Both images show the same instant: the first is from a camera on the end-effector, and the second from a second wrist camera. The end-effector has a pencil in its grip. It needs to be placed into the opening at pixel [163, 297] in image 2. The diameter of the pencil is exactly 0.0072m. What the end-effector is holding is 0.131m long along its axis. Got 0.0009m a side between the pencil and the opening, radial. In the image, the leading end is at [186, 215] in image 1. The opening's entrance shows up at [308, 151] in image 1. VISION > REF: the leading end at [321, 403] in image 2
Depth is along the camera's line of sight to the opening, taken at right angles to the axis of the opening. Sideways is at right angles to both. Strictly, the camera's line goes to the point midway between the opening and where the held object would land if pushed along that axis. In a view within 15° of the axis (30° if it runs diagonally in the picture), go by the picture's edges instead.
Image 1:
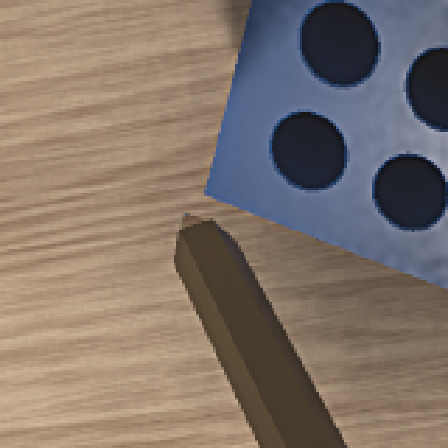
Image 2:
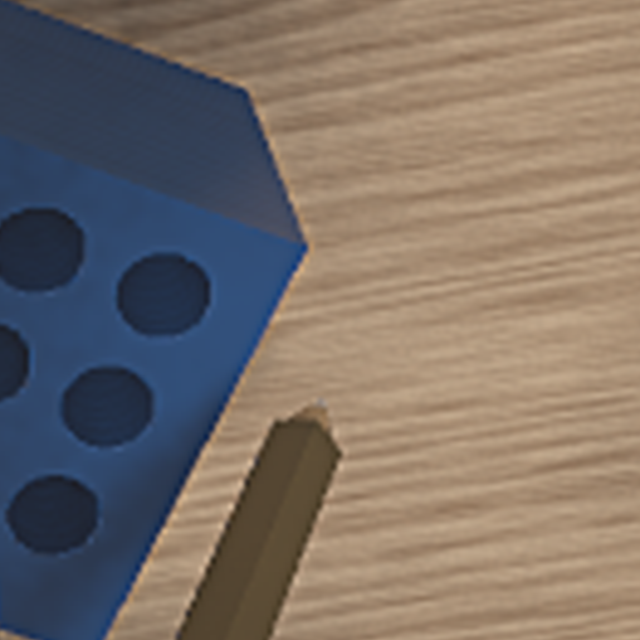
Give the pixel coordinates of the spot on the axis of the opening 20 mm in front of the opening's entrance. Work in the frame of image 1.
[289, 218]

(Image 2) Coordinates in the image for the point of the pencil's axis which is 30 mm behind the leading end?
[250, 570]

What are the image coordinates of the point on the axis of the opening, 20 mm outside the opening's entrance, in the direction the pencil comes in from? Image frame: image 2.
[191, 400]

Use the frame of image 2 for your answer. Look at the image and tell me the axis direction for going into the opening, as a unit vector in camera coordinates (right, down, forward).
[-0.02, -0.38, 0.93]

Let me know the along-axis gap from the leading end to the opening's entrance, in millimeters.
20 mm

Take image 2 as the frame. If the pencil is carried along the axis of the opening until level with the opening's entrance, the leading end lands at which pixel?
[284, 299]

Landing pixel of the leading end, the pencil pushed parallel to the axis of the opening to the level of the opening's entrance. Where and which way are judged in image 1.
[213, 148]

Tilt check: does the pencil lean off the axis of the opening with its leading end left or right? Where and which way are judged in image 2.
right

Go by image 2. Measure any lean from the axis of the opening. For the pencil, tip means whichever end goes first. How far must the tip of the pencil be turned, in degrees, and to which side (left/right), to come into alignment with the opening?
19 degrees, left

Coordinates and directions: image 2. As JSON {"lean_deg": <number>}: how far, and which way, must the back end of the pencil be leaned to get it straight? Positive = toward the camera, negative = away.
{"lean_deg": -8}

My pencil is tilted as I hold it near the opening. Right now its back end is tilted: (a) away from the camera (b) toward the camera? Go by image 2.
b

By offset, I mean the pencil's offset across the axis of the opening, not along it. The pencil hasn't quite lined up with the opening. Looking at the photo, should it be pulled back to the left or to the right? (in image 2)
It should be pulled back to the left.

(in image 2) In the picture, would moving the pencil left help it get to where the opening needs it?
Yes

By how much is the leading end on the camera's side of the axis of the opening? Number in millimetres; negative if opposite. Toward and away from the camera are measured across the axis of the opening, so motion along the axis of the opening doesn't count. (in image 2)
-4

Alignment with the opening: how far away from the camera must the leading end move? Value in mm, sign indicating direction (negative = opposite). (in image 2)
-4

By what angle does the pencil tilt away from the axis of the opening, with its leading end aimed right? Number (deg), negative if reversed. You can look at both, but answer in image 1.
-19

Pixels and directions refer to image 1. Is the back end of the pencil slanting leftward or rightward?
It slants rightward.
